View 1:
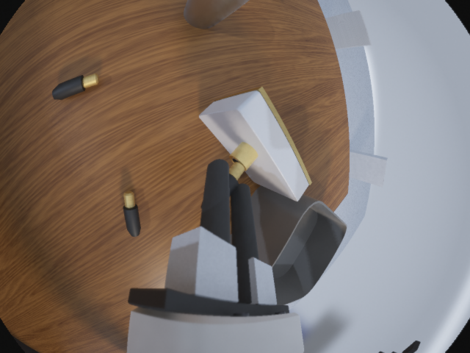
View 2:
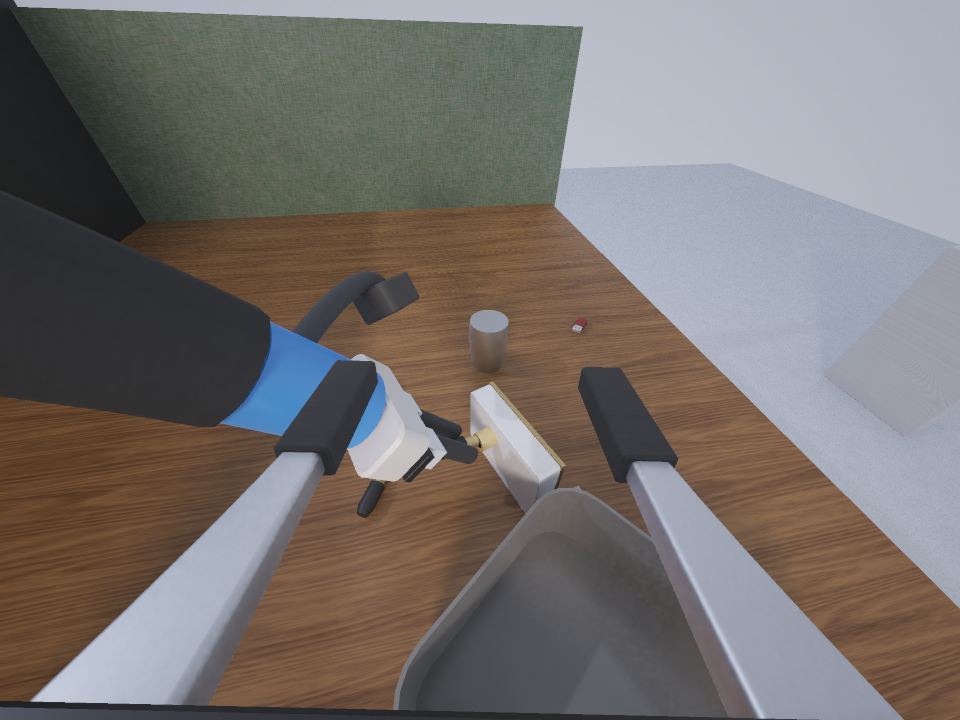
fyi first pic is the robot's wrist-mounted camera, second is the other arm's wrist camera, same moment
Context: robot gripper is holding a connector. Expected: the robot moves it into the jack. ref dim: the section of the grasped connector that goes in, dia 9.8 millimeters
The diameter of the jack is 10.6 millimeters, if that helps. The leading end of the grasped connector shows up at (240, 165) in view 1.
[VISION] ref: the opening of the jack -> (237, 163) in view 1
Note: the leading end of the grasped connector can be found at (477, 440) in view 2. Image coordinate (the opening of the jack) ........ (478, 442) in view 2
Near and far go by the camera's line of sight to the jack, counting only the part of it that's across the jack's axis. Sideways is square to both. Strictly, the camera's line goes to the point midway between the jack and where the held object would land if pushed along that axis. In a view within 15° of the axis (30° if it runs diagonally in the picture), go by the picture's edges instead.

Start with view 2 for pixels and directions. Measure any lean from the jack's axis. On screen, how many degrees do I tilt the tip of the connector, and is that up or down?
10°, up
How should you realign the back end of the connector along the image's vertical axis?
Tilt it down
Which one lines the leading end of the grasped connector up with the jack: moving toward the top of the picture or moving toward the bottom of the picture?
down
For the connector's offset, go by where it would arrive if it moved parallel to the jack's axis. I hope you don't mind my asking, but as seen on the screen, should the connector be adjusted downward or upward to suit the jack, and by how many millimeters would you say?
Downward, 2.2 mm
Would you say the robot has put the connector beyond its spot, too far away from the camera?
No
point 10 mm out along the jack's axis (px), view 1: (229, 172)
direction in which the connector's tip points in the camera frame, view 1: [0.54, -0.74, 0.40]
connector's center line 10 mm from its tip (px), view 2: (467, 443)
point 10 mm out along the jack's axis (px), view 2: (468, 447)
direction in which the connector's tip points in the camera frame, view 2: [0.86, -0.13, 0.49]
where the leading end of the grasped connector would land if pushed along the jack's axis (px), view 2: (478, 439)
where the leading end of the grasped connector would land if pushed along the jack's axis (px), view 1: (240, 164)
